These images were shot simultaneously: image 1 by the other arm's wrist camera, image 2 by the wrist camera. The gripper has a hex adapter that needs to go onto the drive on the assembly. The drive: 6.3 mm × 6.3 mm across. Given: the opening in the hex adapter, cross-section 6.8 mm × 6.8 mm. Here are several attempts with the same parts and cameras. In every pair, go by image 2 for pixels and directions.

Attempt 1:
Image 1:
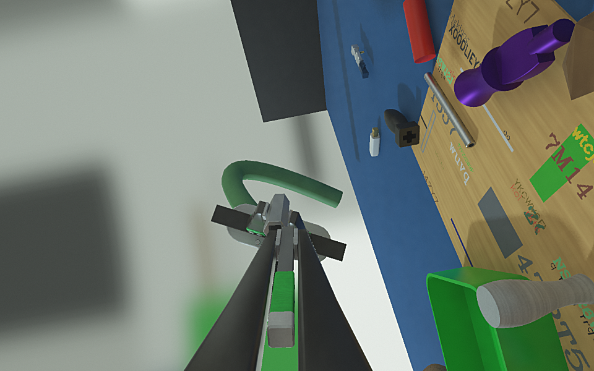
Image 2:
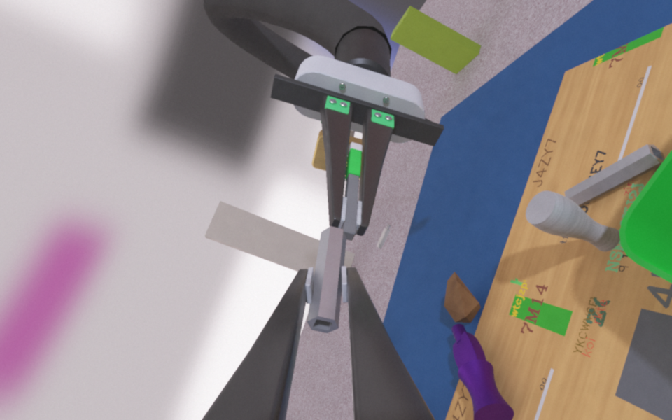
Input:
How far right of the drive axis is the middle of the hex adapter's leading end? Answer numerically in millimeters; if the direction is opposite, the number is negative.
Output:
-7.1
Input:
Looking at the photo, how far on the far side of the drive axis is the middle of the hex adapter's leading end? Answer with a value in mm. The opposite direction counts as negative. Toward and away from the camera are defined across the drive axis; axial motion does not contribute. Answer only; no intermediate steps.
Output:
-1.6
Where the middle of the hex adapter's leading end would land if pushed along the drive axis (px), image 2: (334, 232)

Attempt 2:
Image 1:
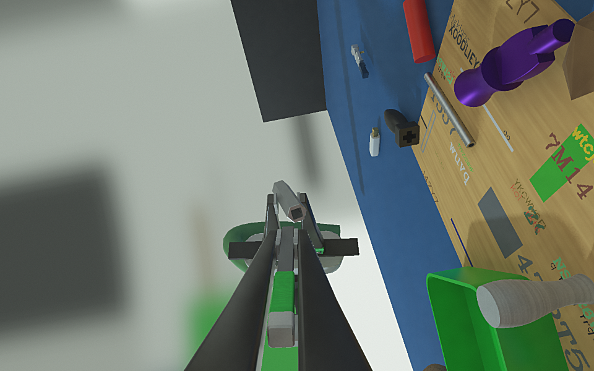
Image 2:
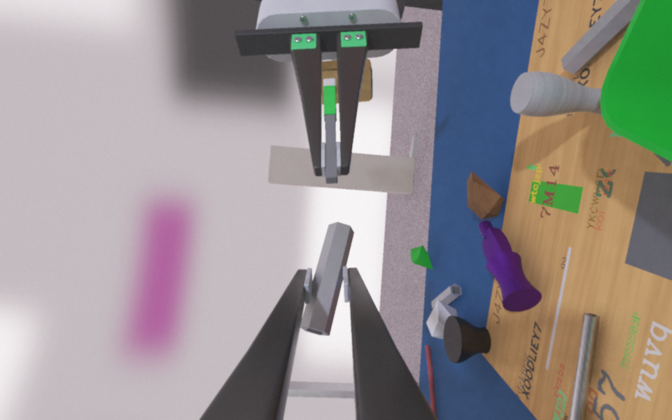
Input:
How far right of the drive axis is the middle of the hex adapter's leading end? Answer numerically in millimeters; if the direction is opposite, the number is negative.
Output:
4.4
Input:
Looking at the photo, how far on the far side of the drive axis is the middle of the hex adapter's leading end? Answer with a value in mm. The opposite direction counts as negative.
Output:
-1.0
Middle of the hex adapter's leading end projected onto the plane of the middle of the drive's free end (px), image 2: (339, 179)

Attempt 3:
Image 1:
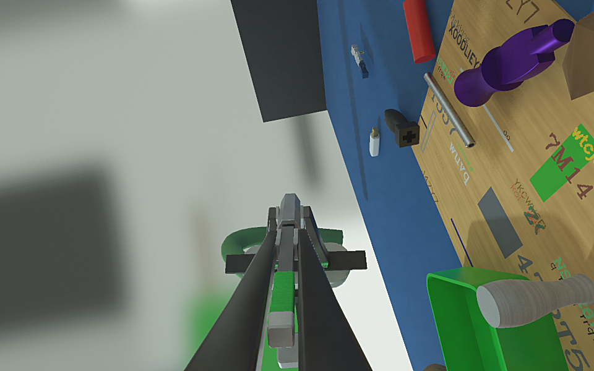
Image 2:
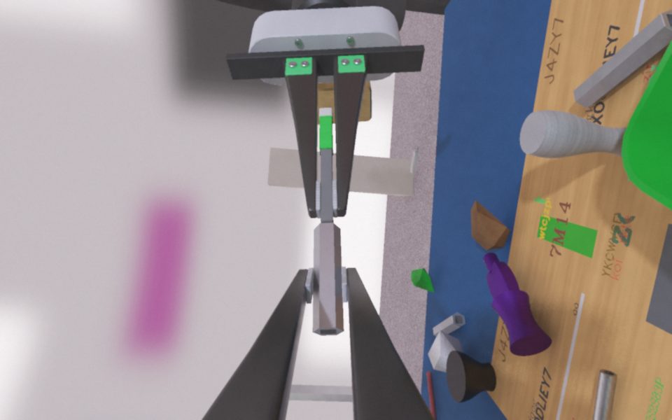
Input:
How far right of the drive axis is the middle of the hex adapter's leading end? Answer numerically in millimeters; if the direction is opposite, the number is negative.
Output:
0.0
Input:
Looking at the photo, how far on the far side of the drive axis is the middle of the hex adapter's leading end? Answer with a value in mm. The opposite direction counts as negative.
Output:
0.0
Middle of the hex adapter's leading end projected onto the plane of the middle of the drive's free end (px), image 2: (327, 224)
